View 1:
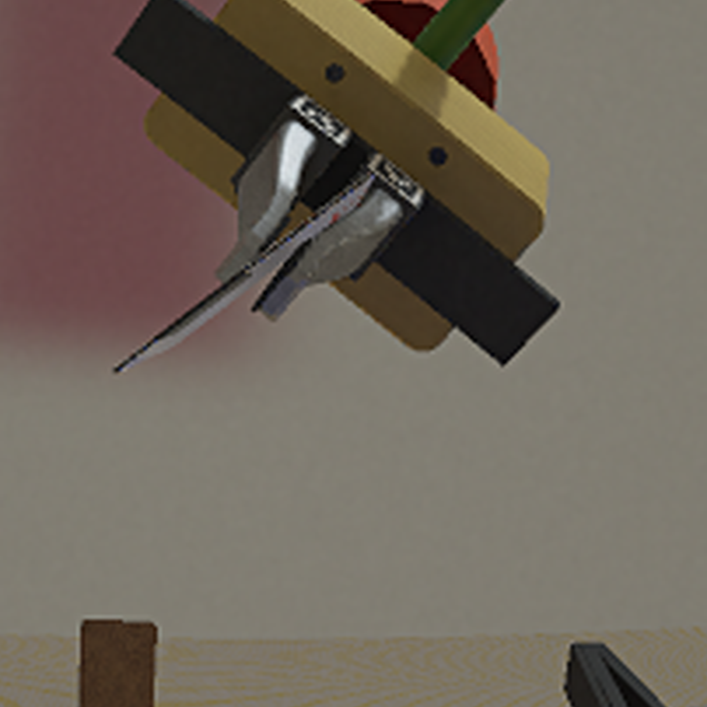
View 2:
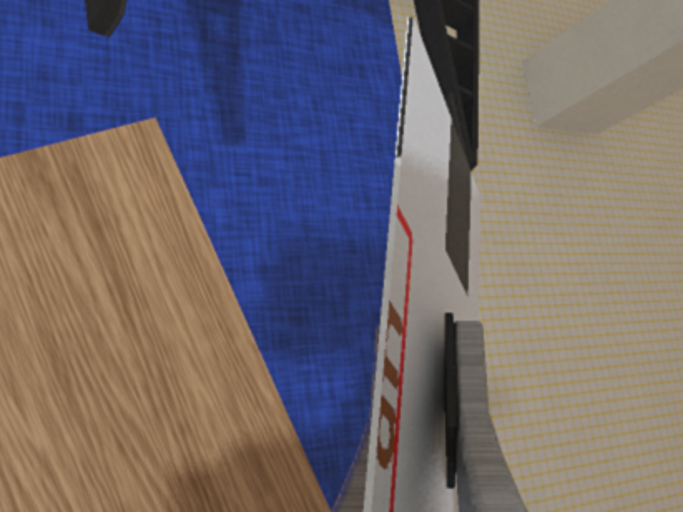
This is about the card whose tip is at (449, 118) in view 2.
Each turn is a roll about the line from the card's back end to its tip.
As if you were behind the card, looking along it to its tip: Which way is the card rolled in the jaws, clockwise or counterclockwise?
counterclockwise
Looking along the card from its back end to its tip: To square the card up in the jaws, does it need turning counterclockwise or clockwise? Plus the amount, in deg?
clockwise, 14°
